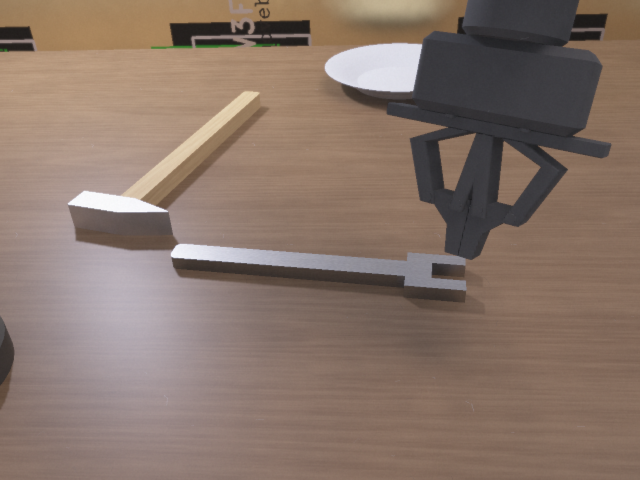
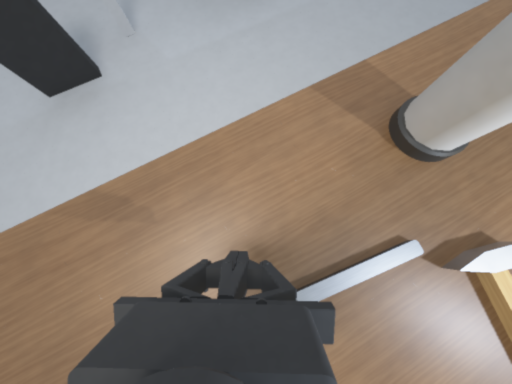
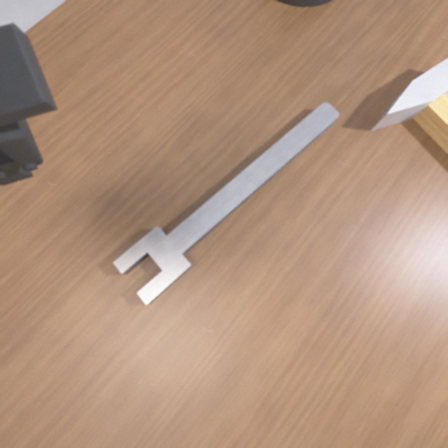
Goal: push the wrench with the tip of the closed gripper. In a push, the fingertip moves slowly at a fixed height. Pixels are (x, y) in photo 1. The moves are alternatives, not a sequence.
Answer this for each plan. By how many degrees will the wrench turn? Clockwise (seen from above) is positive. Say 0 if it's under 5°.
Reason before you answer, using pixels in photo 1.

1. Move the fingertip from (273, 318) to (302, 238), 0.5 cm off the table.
Center of mass: (327, 268)
Looking along the push, its line passes 2.3 cm left of the center of mass.
Pushing on the left turns it clockwise.
Answer: 31

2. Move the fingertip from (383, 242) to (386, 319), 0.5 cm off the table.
Center of mass: (327, 268)
Looking along the push, its line passes 3.7 cm left of the center of mass.
Pushing on the left turns it clockwise.
Answer: 31

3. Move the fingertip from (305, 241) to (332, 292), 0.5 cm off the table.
Center of mass: (327, 268)
Looking along the push, its line passes 0.5 cm right of the center of mass.
Pushing on the right turns it counterclockwise.
Answer: -18
